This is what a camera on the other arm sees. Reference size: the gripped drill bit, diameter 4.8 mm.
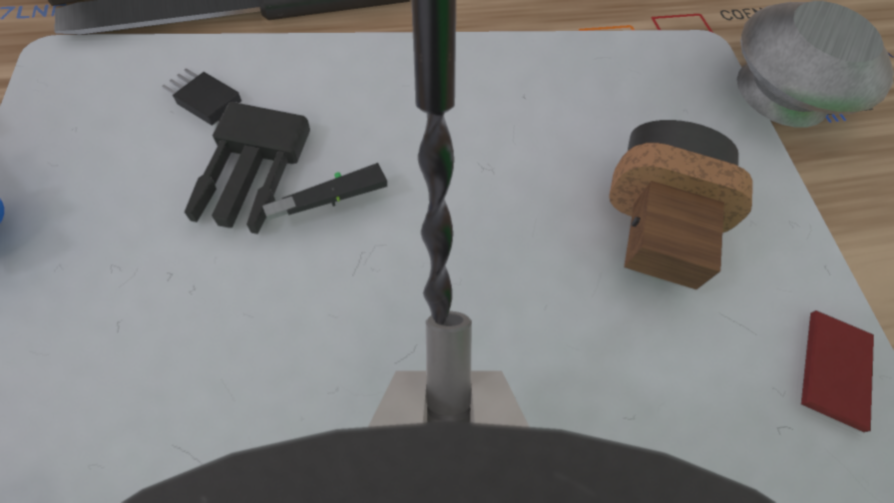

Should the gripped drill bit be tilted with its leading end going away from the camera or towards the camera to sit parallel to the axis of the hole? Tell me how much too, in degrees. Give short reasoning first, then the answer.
If it were straight, the gripped drill bit would be seen about 65° from end-on
It's seen about 44° from end-on
Its tail end leans 65 - 44 = 21° towards the camera, so its leading end points away from the camera
So: Towards, 21°

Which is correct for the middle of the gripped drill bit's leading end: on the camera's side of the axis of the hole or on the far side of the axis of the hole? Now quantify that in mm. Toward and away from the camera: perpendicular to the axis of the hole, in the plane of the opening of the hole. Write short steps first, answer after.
Leading end at (437, 314), hole at (448, 319)
Gap along the axis ≈ 3.8 mm
Pushed straight in, it lands at (438, 335)
Its miss has a component of 15.8 px towards the camera
Scale that way ≈ 2.57 px/mm
Offset = 15.8 / 2.57 = 6.1 mm
So: Camera's side, 6.1 mm

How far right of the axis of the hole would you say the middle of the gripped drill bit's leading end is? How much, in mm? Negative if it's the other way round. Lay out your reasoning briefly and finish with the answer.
Leading end at (437, 314), hole at (448, 319)
Gap along the axis ≈ 3.8 mm
Pushed straight in, it lands at (438, 335)
Its miss has a component of 10.8 px left
Scale that way ≈ 5.75 px/mm
Offset = 10.8 / 5.75 = 1.9 mm
So: -1.9

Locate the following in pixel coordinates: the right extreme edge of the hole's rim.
(463, 319)

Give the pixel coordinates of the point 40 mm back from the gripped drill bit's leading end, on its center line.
(434, 71)

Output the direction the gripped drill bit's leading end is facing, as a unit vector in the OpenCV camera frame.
[-0.01, 0.77, 0.63]

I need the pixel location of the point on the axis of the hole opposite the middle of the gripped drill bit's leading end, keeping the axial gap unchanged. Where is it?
(448, 300)
